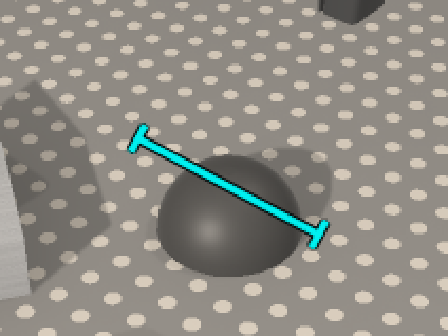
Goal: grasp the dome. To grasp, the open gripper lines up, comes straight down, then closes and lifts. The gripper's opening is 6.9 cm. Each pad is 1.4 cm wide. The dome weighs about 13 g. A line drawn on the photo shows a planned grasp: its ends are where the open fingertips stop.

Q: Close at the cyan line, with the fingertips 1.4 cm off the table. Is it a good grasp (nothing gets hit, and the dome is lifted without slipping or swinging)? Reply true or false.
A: false
